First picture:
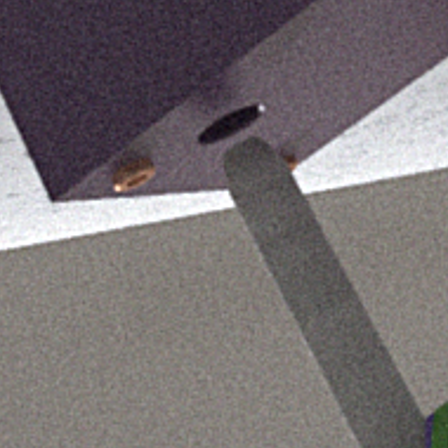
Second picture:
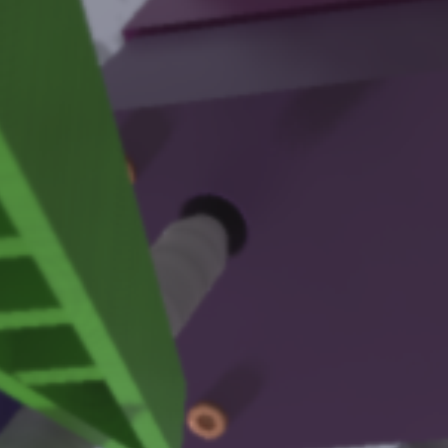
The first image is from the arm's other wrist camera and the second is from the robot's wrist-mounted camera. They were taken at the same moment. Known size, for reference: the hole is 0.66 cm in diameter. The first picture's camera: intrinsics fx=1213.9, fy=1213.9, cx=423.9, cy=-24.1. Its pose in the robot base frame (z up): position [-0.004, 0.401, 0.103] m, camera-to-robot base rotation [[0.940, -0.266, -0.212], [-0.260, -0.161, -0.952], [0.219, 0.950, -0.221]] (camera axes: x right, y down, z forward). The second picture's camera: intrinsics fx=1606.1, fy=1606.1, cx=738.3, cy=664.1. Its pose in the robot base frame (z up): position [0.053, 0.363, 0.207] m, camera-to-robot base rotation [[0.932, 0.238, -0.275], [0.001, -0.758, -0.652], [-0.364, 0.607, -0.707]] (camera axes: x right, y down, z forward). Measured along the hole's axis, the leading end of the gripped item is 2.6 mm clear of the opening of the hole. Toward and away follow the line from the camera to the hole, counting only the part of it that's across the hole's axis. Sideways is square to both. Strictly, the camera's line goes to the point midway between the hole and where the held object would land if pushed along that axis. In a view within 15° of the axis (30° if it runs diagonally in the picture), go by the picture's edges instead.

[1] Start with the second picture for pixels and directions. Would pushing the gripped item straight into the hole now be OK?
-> Yes. It's lined up and straight, so slide it straight in.
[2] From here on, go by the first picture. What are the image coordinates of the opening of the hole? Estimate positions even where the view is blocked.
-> [230, 125]
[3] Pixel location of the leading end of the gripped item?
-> [241, 147]
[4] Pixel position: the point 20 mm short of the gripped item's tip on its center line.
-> [339, 334]
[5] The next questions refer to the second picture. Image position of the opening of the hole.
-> [213, 226]
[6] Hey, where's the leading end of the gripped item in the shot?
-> [205, 235]
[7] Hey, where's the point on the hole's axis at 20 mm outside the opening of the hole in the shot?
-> [147, 315]
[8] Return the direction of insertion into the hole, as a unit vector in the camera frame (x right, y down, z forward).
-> [0.04, -0.62, 0.79]
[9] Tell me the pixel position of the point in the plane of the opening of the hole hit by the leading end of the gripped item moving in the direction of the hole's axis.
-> [213, 225]
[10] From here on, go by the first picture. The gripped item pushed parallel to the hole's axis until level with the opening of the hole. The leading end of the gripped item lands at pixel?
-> [229, 125]
